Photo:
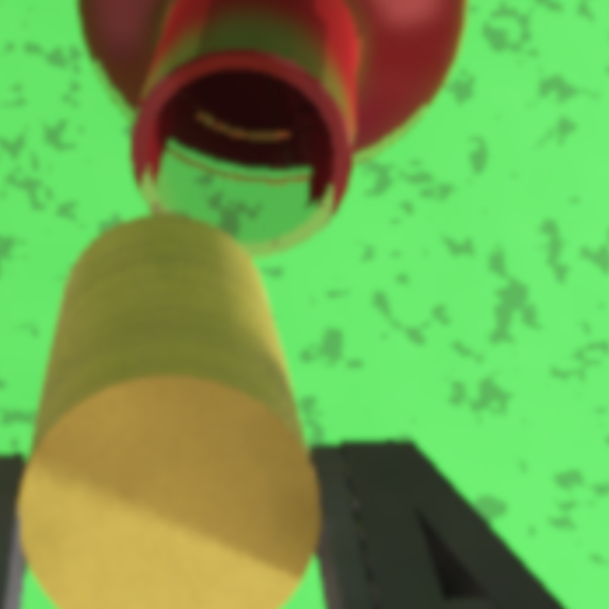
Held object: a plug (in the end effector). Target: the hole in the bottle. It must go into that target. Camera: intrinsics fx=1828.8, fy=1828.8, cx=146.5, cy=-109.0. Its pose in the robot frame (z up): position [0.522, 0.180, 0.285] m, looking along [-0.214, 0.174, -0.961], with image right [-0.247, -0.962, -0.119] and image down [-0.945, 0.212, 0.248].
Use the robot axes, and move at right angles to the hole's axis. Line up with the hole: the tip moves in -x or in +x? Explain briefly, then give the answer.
Move right ≈ 3.7 mm, along [-0.42, -0.91, 0.00]
Move away from the camera ≈ -0.6 mm, along [-0.91, 0.42, 0.00]
x: 3.7 × -0.42 + -0.6 × -0.91 = -1.0 mm
Answer: -x

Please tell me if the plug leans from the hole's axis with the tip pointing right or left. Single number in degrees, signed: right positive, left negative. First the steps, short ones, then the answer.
Tip at [163, 311]
30 mm back along its center line: [169, 513]
If it were straight, that would be at [109, 542]
The difference has a component of 53.1 px right
At about 16.51 px/mm, that's 53.1 / 16.51 = 3.2 mm
Its back end leans asin(3.2 / 30) = 6° that way, so its tip points left
Answer: -6

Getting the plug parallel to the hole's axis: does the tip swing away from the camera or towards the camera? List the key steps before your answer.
If it were straight, the plug would be seen about 28° from end-on
It's seen about 23° from end-on
Its back end leans 28 - 23 = 5° towards the camera, so its tip points away from the camera
Answer: towards

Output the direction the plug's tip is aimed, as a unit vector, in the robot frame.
[-0.04, 0.14, -0.99]

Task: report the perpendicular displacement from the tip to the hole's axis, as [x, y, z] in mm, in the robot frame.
[-1.0, -3.6, 0.0]
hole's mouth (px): [240, 156]
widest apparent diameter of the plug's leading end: 205 px
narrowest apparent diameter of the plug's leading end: 192 px
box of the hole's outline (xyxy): [147, 67, 334, 243]
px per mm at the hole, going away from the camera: 10.0
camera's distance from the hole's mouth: 17.2 cm
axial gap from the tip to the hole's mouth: 31.2 mm
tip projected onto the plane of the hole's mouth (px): [200, 154]
